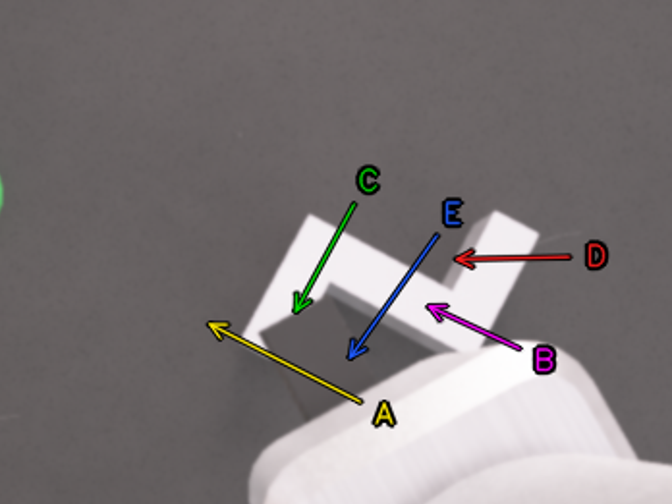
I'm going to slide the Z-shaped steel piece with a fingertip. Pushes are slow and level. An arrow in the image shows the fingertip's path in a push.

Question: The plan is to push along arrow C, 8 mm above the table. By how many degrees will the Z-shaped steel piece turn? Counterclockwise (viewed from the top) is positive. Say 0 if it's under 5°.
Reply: 40
